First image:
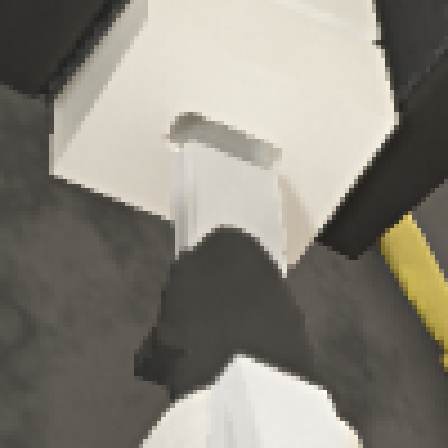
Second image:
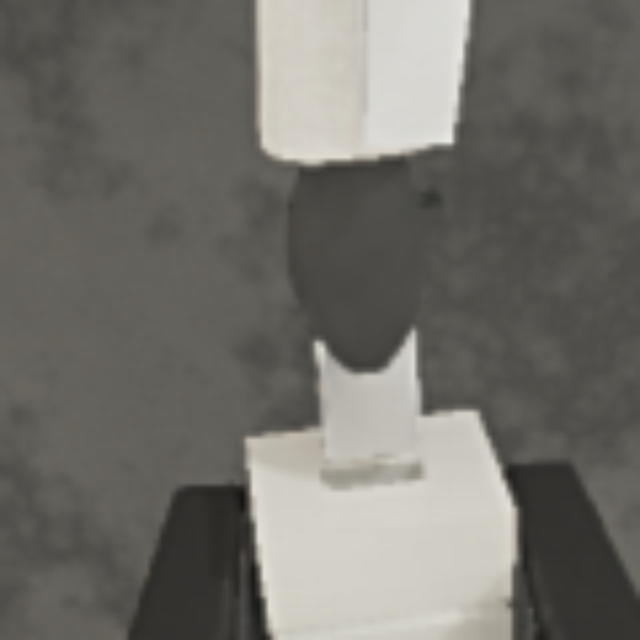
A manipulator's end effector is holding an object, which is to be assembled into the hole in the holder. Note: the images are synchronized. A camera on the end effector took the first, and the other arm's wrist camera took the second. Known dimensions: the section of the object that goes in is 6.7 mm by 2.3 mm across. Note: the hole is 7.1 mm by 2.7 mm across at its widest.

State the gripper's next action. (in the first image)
It's lined up and straight, so push it straight in.
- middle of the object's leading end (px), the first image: (225, 169)
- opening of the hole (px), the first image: (223, 147)
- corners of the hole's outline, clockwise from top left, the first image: (184, 112), (283, 152), (262, 182), (164, 143)
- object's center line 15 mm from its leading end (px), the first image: (236, 345)
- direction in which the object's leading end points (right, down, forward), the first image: [-0.06, -0.49, 0.87]
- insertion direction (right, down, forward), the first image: [-0.07, -0.48, 0.87]
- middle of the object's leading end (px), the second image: (372, 448)
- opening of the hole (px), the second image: (373, 473)
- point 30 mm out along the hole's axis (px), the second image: (346, 66)
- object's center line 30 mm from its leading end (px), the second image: (344, 31)
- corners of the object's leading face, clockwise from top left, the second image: (323, 445), (416, 433), (422, 451), (326, 463)
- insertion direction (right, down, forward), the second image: [0.04, 0.88, 0.48]
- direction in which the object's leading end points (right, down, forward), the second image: [0.04, 0.88, 0.47]
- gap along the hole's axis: 2.1 mm
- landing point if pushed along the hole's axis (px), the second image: (374, 473)
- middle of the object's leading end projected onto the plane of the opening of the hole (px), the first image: (223, 147)
